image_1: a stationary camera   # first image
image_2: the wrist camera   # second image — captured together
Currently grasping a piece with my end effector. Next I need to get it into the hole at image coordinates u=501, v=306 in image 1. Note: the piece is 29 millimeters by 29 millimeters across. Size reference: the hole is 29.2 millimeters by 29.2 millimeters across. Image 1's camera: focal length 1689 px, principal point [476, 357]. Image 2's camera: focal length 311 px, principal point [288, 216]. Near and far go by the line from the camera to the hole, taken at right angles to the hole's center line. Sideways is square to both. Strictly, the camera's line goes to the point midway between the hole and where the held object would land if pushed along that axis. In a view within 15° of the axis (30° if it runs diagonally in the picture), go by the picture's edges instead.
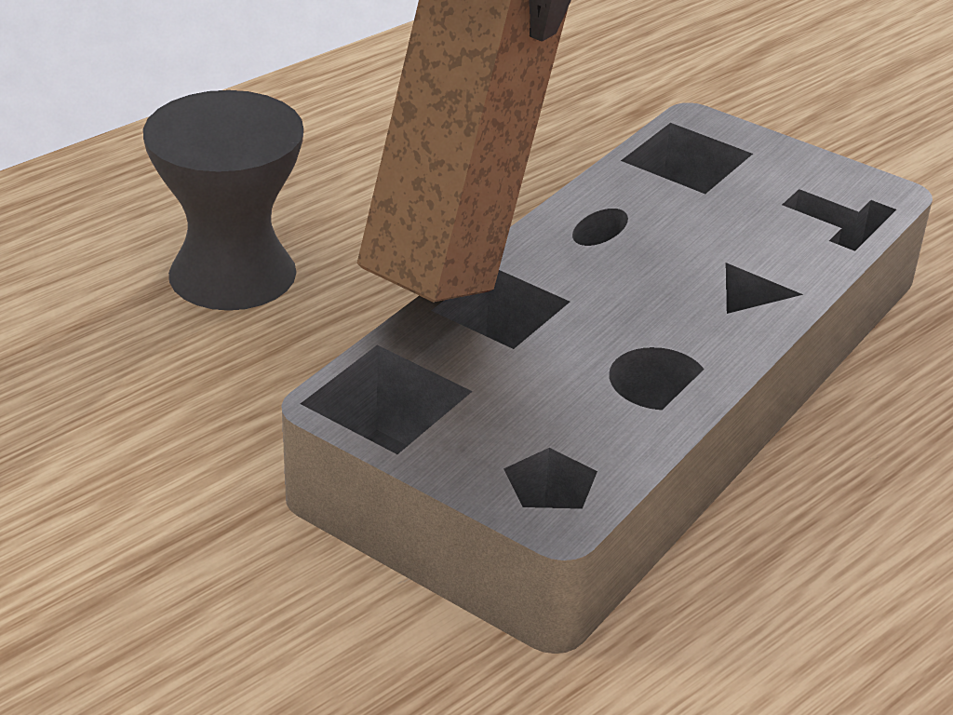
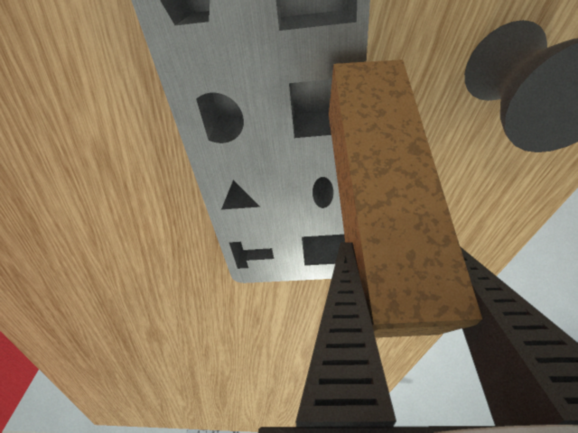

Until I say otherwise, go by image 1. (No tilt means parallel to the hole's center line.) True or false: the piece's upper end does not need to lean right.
true

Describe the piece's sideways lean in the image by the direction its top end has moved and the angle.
Right, 11.7°

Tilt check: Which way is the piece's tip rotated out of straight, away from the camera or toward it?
The tip is rotated 18.5° toward the camera.

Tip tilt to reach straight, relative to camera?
18.5° away from the camera.

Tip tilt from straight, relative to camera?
18.5° toward the camera.

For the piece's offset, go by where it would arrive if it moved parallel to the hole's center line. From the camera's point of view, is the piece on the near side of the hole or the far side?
The far side.

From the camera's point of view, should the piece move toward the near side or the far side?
Toward the near side.

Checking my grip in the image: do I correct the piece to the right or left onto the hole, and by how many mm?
Right, 22.5 mm

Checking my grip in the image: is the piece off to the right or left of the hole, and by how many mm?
Left, 22.5 mm
